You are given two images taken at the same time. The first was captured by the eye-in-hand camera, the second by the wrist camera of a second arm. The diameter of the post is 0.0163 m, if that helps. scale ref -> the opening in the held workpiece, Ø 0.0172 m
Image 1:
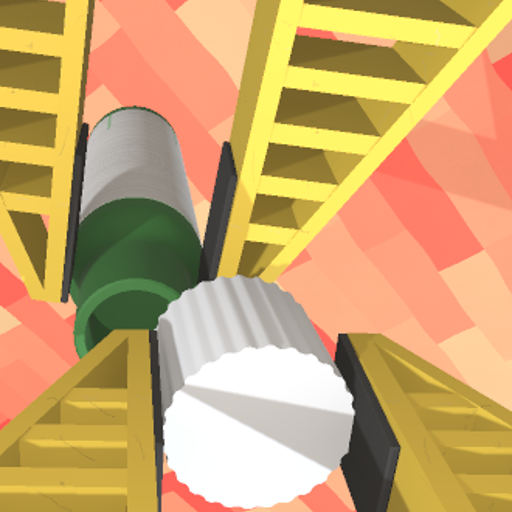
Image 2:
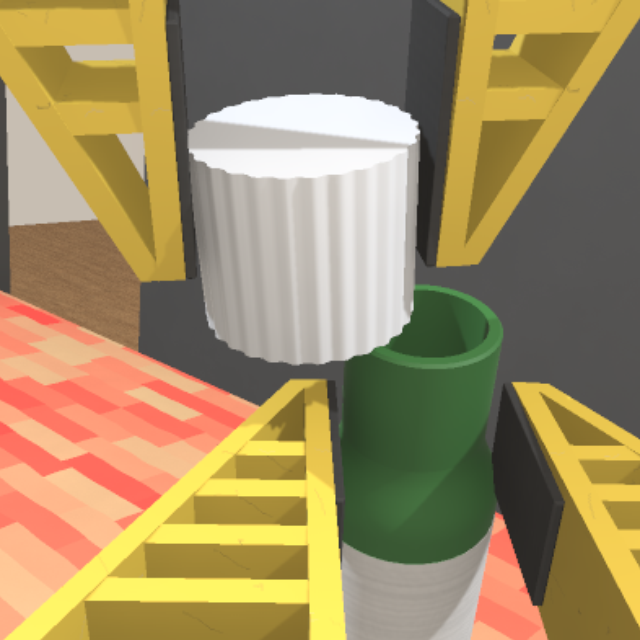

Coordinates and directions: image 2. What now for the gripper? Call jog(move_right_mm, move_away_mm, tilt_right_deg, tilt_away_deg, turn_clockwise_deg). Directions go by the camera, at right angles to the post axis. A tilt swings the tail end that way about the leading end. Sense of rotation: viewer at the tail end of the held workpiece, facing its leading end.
jog(11.9, 2.0, 3, 1, 0)
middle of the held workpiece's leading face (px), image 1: [230, 350]
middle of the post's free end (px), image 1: [135, 337]
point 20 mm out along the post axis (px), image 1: [137, 423]
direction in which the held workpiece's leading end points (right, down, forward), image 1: [-0.04, -0.45, 0.89]
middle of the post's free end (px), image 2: [424, 321]
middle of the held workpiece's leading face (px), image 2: [309, 305]
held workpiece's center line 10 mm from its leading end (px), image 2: [305, 214]
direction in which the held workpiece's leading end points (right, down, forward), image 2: [0.05, 0.80, 0.60]
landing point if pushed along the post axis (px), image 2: [309, 325]
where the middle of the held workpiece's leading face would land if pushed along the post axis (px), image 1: [228, 342]
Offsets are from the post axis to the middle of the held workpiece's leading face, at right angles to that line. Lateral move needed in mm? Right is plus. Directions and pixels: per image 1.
-11.8 mm
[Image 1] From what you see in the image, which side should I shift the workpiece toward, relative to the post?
The left
